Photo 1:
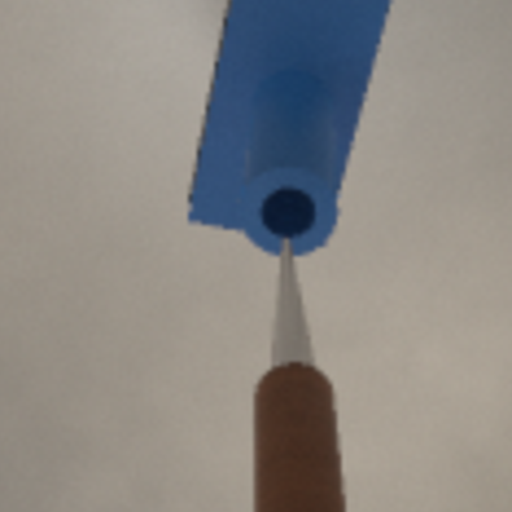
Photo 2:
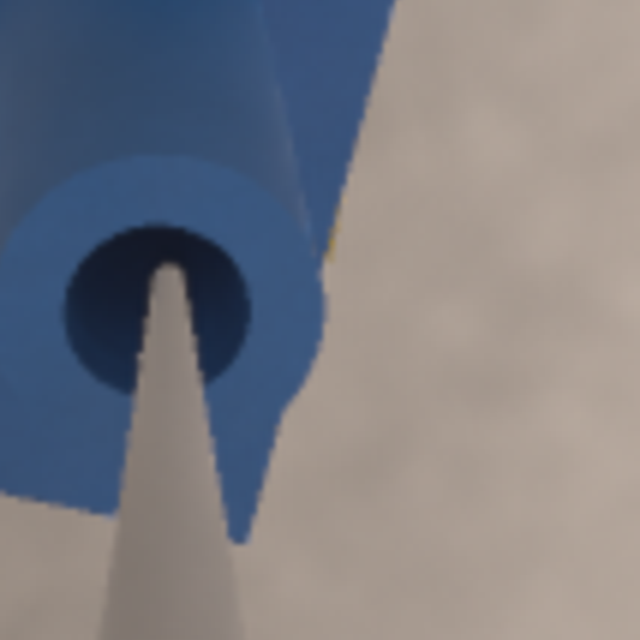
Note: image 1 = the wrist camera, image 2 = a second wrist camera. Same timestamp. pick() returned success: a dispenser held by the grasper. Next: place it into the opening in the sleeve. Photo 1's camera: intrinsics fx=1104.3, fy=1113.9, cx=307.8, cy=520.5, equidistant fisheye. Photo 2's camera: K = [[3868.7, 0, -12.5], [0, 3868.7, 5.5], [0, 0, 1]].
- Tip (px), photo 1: (286, 242)
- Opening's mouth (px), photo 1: (288, 212)
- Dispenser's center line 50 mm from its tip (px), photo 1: (293, 389)
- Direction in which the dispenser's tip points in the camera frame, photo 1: [-0.04, -0.64, 0.77]
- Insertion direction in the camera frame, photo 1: [0.00, -0.66, 0.75]
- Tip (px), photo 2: (168, 278)
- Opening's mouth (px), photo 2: (157, 312)
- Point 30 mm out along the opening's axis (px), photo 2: (182, 549)
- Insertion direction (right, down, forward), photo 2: [0.00, -0.31, 0.95]
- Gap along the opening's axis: 4.5 mm
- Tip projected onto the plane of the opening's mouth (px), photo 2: (164, 248)
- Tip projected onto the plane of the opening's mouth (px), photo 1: (286, 231)
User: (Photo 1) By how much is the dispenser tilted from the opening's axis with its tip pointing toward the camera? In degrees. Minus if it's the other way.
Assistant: -1
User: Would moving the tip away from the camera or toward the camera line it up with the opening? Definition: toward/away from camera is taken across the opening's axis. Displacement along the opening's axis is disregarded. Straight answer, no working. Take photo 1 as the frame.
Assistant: Toward
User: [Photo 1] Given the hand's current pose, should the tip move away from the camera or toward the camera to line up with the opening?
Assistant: Toward
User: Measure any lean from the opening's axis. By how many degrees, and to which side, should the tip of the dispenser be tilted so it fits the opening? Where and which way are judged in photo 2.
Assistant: 2° to the left
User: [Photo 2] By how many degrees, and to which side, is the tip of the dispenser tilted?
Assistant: 2° to the right
